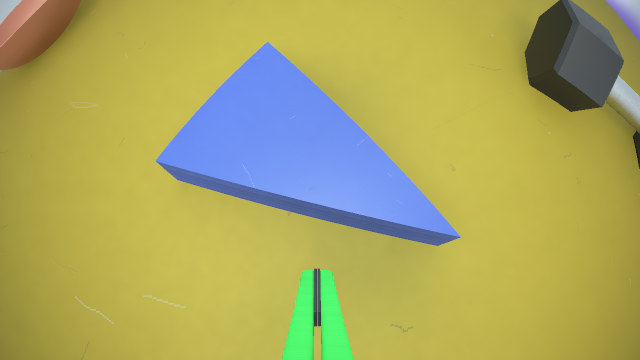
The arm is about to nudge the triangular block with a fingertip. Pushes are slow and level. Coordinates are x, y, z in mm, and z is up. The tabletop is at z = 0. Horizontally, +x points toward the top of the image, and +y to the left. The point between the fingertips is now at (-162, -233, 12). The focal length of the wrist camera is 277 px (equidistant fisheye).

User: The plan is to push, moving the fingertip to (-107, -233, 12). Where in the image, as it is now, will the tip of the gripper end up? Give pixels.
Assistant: (317, 134)

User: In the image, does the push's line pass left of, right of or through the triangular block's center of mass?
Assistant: Right of it

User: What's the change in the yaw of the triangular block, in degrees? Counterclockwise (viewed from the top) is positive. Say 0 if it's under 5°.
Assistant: 26
